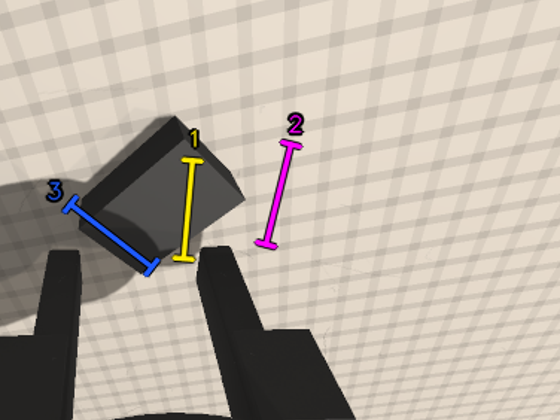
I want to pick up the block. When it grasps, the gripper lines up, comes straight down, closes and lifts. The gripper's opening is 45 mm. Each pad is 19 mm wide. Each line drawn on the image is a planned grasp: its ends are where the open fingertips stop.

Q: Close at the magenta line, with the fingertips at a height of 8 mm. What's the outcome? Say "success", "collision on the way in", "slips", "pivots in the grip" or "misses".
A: misses
